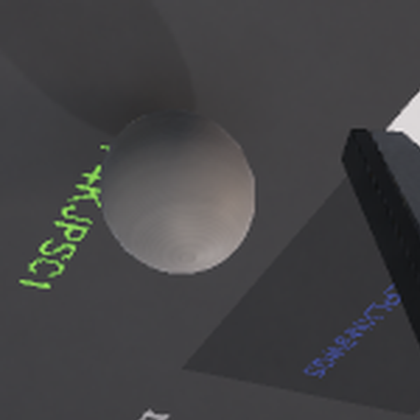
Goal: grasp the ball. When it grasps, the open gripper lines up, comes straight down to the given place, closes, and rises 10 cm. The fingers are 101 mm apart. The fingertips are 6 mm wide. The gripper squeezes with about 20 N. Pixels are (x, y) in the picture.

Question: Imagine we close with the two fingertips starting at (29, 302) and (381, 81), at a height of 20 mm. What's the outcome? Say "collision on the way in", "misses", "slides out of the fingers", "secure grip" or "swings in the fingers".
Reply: secure grip
